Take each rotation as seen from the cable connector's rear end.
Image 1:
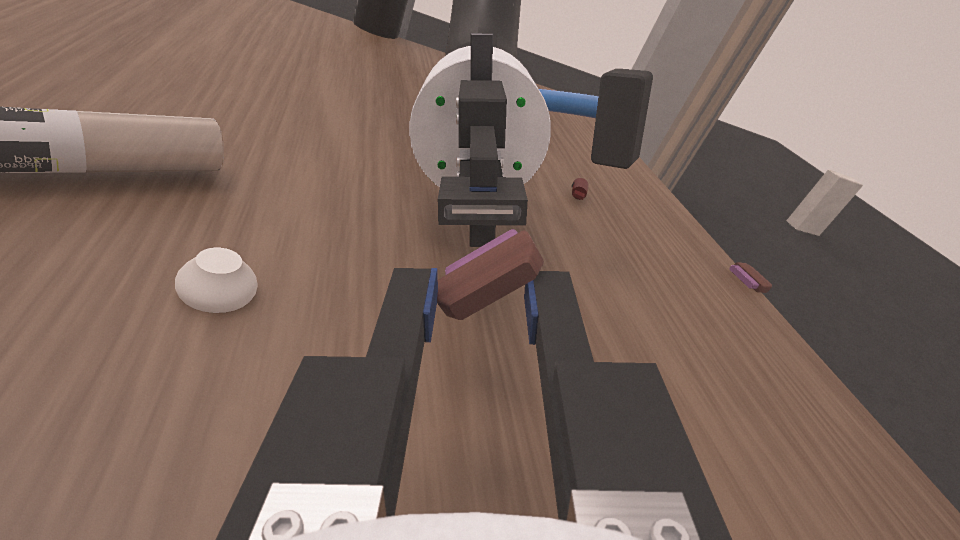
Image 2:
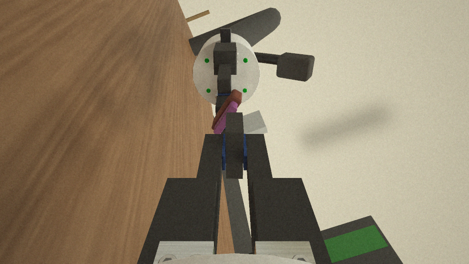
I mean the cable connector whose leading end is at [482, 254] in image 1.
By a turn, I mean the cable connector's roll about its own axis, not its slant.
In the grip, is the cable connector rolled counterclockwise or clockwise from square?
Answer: counterclockwise
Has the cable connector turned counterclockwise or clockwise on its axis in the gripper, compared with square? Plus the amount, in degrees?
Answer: counterclockwise, 31.3°
